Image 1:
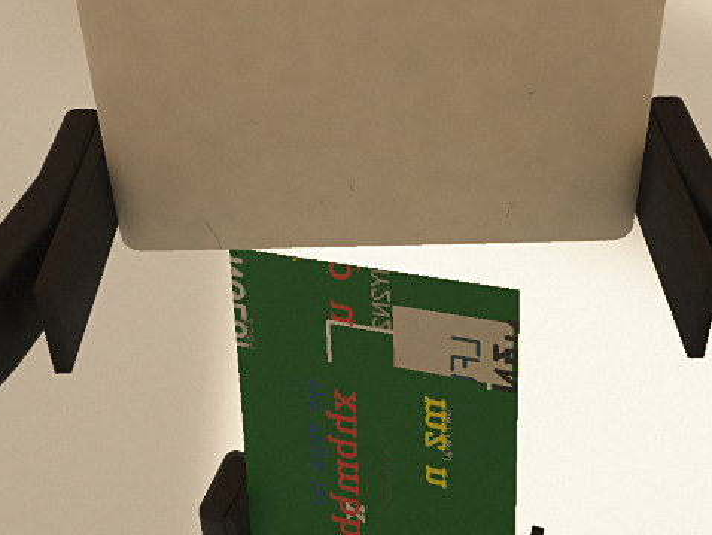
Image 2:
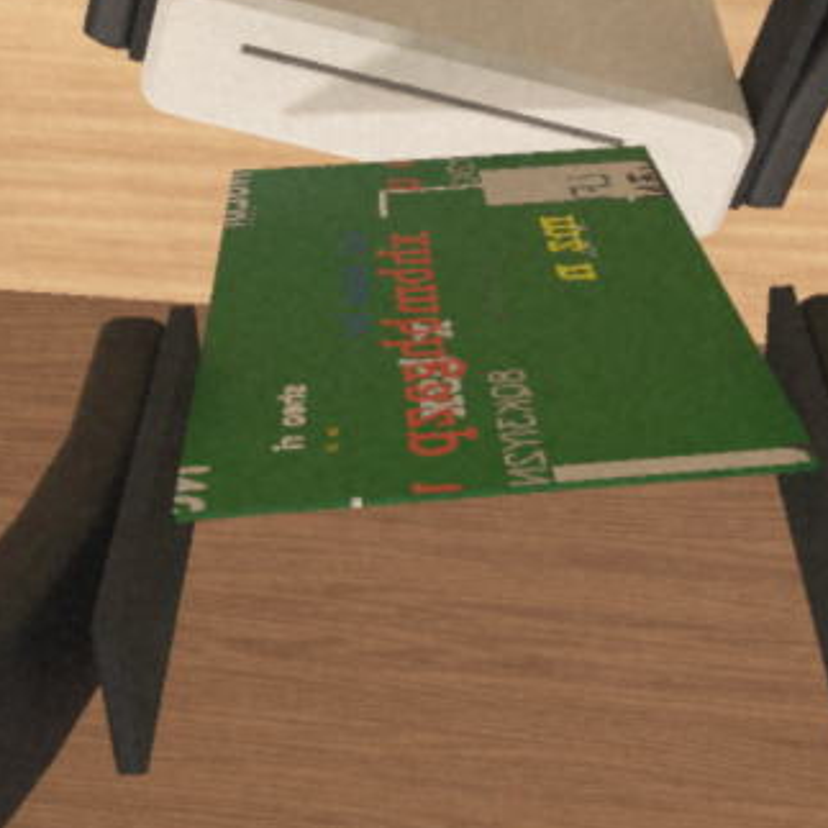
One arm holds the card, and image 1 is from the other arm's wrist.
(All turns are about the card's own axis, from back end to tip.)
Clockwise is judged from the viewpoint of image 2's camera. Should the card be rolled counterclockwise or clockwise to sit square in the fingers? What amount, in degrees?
0°
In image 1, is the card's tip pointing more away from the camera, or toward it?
Toward
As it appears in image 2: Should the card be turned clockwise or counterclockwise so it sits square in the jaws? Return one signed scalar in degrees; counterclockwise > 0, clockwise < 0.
0
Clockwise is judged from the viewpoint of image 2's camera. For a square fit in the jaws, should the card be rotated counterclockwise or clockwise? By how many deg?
0°
